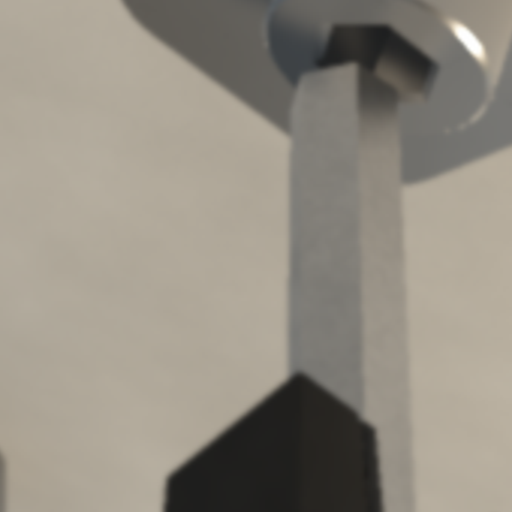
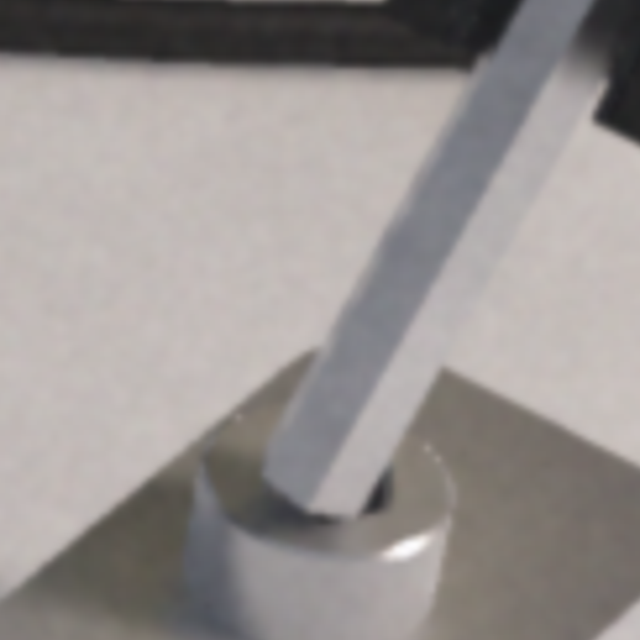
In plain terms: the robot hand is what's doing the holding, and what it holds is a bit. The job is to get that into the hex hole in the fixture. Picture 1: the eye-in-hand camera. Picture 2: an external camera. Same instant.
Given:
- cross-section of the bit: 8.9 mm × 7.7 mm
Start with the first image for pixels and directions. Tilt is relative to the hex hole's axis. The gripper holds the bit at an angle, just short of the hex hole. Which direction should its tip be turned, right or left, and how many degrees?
Right, 16.3 degrees
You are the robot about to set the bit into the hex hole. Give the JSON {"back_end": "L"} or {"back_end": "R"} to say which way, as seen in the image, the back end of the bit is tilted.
{"back_end": "R"}
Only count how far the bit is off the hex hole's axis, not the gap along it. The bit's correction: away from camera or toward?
Toward the camera.
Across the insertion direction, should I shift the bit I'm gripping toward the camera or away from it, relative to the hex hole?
I should shift it toward the camera.
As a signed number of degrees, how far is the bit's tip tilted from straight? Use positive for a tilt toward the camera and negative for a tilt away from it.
-10.7°
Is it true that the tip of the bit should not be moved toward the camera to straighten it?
No
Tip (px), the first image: x=343, y=95
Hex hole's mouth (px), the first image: x=375, y=64
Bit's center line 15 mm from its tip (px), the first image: x=345, y=243
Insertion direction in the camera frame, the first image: [0.31, -0.75, 0.58]
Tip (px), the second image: x=307, y=488
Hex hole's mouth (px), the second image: x=328, y=477
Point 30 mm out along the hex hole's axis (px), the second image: x=396, y=148
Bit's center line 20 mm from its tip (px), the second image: x=430, y=267
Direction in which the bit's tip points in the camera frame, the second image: [-0.37, 0.74, 0.57]
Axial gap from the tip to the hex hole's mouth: 1.4 mm
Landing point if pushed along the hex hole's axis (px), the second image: x=304, y=503
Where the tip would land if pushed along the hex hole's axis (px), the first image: x=348, y=81
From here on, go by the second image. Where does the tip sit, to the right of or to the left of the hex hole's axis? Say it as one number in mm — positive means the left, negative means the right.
1.4
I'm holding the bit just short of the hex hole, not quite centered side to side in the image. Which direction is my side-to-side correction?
Rightward.
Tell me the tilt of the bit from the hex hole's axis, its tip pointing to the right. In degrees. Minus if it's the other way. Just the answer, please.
-16.0
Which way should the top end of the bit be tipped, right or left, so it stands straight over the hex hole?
It should be tipped left.
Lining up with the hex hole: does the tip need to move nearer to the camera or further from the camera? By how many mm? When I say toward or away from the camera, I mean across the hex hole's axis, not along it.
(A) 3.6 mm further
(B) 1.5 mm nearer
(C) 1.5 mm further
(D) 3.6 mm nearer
A
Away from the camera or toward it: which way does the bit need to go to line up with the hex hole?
away
